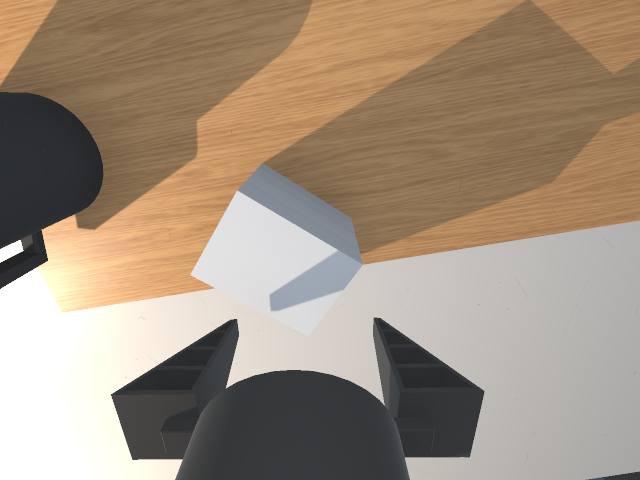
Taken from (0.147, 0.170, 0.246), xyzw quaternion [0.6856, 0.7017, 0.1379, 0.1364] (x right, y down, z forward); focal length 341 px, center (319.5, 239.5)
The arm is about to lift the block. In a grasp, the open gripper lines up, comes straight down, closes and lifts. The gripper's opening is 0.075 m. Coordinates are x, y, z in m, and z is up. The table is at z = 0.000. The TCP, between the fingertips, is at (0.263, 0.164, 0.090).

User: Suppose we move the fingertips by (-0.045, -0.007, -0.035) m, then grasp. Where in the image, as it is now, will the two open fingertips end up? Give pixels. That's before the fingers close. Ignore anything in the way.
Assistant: (233, 229) and (358, 227)

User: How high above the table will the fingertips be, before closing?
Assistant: 0.055 m

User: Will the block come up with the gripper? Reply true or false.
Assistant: false

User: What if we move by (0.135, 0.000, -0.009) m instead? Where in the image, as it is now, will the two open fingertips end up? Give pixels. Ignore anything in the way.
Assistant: (253, 472) and (356, 472)

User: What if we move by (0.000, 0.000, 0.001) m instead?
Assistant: (237, 328) and (373, 326)

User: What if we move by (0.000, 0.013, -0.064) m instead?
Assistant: (275, 273) and (378, 272)

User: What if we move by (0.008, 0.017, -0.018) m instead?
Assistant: (272, 321) and (395, 319)

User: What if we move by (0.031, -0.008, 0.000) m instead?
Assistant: (228, 370) and (355, 369)

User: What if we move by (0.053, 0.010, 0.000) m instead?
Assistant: (260, 398) and (382, 397)

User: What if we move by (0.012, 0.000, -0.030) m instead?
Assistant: (249, 314) and (365, 312)

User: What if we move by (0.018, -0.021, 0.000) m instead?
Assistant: (203, 352) and (333, 351)
